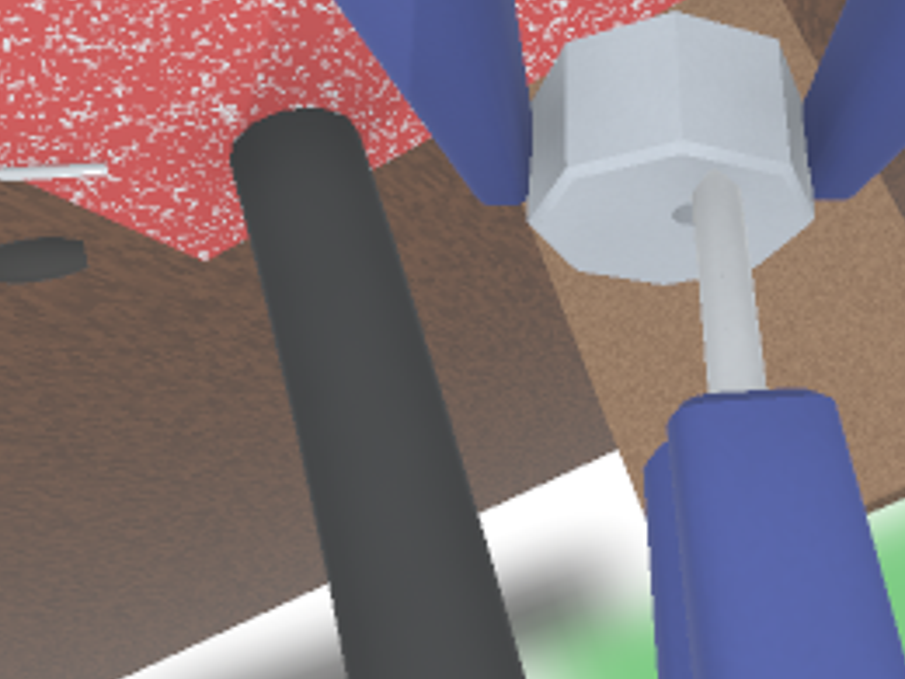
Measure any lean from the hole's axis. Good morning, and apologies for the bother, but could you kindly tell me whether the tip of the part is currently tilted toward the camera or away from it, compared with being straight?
Away
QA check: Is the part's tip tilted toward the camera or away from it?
The tip is tilted 13° away from the camera.
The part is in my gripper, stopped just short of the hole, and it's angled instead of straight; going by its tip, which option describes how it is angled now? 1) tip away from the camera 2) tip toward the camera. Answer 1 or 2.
1
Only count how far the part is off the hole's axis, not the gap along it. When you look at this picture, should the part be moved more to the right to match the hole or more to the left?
left
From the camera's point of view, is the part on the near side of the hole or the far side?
The near side.
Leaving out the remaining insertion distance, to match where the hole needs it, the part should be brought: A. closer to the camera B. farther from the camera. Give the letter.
B
